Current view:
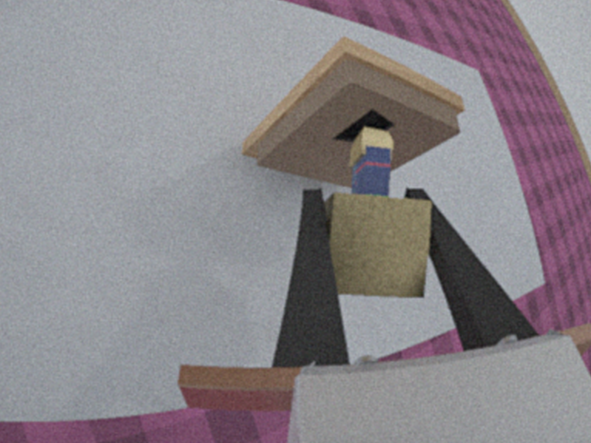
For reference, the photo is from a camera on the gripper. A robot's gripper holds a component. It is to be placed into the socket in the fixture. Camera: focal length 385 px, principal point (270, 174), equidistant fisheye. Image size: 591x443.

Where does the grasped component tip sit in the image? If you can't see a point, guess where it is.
(371, 136)
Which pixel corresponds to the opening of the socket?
(365, 130)
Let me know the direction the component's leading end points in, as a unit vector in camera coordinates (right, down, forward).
[0.10, -0.98, 0.18]
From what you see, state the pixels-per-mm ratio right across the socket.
2.2
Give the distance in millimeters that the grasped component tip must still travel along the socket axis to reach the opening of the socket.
12.2 mm
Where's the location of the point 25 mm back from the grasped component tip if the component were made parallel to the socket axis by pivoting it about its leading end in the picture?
(377, 195)
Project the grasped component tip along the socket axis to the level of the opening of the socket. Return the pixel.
(368, 110)
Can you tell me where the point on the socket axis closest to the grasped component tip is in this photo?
(368, 154)
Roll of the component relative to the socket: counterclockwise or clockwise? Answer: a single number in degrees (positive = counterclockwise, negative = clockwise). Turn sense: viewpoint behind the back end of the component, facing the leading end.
27.0
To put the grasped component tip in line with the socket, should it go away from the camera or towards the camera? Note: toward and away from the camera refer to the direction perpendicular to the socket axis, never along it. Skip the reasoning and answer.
away
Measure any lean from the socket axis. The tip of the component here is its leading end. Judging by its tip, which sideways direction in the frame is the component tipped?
Right
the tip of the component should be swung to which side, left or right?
left
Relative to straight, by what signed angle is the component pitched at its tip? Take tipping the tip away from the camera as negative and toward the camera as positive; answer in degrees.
+12.2°
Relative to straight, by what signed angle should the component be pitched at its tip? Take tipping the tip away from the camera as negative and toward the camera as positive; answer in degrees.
-12.2°
